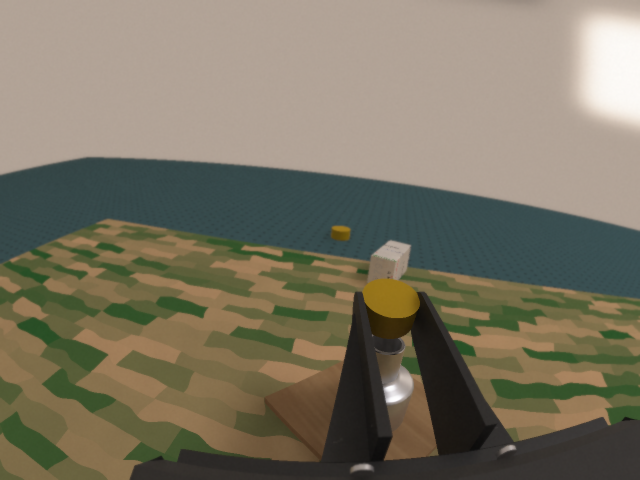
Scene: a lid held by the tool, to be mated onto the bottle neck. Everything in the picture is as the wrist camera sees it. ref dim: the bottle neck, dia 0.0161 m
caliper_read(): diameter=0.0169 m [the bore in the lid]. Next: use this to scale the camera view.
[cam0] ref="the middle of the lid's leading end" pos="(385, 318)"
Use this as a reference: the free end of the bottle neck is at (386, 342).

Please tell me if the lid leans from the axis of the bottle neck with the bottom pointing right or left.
left

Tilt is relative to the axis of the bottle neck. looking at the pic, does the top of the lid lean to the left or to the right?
right

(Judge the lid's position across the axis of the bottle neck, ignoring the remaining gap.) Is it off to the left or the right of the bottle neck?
left

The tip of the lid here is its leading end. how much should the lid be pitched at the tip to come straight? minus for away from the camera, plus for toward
+13°

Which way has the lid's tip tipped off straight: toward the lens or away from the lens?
Away from the lens, by 13°.

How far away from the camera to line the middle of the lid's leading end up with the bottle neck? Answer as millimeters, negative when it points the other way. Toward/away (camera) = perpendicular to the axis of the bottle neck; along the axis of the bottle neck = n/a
2

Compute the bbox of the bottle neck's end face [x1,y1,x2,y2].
[367, 331, 405, 354]

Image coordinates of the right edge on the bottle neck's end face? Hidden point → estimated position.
(405, 346)

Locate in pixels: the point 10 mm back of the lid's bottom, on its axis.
(390, 299)

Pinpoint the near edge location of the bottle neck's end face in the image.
(383, 353)

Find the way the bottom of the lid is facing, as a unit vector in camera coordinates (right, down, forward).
[-0.08, 0.84, 0.54]

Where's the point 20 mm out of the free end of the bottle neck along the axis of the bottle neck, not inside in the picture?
(395, 300)

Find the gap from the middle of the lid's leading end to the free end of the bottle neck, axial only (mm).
12 mm

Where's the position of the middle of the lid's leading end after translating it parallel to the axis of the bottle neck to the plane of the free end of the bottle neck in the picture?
(380, 343)

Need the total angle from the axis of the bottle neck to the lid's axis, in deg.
13°
